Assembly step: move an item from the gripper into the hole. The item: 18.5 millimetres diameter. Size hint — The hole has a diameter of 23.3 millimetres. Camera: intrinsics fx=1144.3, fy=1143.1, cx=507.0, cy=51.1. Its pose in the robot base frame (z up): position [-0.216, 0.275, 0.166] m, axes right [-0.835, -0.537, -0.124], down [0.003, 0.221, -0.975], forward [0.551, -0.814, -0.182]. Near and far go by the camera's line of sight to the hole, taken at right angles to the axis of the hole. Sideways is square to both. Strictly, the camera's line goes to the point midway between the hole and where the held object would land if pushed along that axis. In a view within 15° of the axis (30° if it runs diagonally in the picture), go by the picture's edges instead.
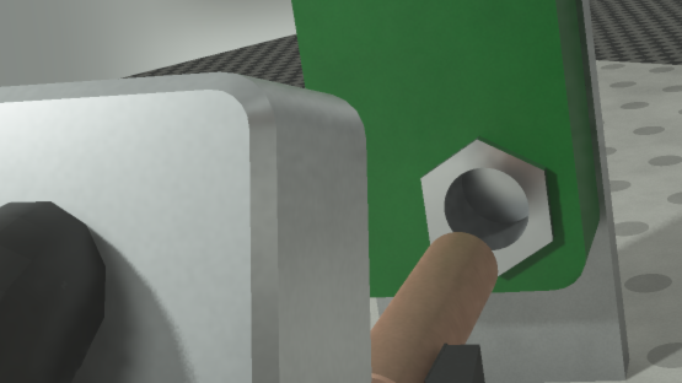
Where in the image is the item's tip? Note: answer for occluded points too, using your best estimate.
(460, 268)
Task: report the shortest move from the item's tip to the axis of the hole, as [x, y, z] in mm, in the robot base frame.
[-0.4, -0.1, 4.1]
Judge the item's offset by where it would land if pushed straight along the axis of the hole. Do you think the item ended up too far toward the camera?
No
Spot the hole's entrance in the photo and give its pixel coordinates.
(486, 209)
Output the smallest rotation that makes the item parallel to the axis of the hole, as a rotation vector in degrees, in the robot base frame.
[0, 0, 0]
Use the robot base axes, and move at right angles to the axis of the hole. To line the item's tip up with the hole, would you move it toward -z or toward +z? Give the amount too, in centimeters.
0.4 cm +z
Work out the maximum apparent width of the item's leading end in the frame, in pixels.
76
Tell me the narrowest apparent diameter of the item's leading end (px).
69
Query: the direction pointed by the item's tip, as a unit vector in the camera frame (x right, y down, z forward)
[0.19, -0.20, 0.96]
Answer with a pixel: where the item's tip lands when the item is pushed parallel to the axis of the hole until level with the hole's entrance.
(486, 224)
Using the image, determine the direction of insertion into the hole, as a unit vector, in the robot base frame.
[0.37, -0.93, 0.00]
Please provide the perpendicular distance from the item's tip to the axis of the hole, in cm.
0.4
